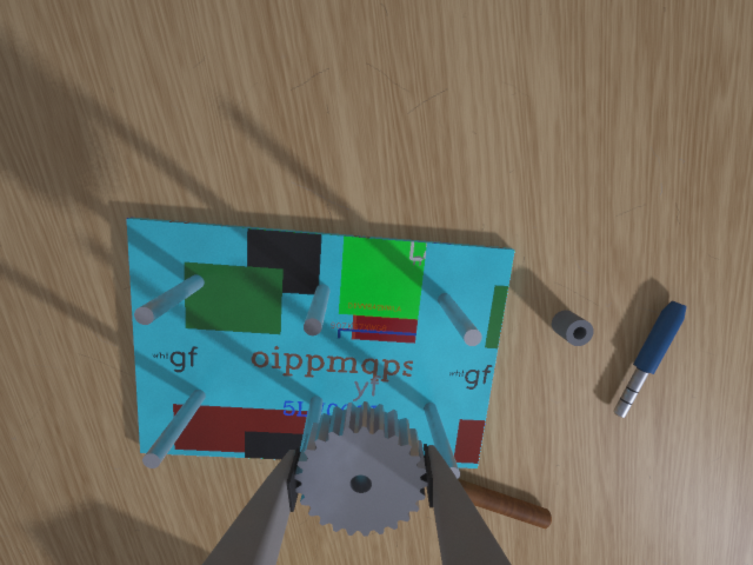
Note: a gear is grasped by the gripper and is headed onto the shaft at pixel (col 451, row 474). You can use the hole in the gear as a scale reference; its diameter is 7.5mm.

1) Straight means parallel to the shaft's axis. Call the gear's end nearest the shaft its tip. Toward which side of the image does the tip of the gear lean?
Right

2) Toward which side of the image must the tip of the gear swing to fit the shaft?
Left

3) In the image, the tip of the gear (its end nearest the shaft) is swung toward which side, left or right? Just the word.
right

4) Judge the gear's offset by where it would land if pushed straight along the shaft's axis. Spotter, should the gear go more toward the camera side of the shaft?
No

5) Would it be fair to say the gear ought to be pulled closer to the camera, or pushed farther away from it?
pushed

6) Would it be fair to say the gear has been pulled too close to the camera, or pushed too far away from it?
pulled

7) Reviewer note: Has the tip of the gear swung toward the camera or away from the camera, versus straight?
The tip has swung 2° toward the camera.

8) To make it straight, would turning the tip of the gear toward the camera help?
No

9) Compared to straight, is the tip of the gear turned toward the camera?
Yes

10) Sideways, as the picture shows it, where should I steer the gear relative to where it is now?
Further right

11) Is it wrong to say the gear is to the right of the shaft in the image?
Yes

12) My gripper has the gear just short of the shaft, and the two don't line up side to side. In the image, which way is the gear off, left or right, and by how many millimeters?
Left, 33.5 mm
